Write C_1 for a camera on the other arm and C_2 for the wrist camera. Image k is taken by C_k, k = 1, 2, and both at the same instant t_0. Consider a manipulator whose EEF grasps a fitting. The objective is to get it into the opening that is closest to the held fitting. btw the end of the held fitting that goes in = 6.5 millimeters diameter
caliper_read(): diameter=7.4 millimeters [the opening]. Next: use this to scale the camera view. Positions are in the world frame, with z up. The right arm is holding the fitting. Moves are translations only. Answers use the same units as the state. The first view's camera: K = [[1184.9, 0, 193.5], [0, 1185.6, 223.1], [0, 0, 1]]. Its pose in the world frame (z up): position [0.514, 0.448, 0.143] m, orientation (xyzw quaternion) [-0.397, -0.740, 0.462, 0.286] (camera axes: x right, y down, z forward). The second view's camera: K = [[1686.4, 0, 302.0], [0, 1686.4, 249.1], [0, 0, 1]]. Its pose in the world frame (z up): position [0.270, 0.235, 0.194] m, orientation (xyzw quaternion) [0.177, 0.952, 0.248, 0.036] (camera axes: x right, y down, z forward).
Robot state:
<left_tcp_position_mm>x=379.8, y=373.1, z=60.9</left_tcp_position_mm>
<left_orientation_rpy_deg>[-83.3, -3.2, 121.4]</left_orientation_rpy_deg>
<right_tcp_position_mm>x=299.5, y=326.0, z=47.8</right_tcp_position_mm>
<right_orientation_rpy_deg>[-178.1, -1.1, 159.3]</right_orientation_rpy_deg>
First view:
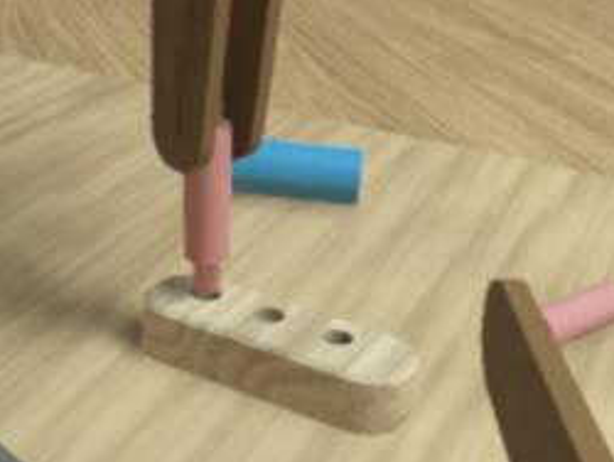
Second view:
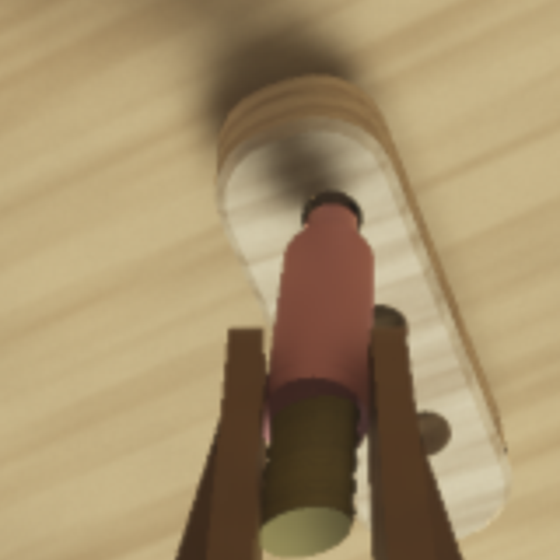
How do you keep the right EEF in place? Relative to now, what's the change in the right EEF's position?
x=0.0, y=0.0, z=0.0

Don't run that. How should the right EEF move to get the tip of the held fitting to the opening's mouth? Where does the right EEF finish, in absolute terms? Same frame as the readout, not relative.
x=299.3, y=325.8, z=46.2
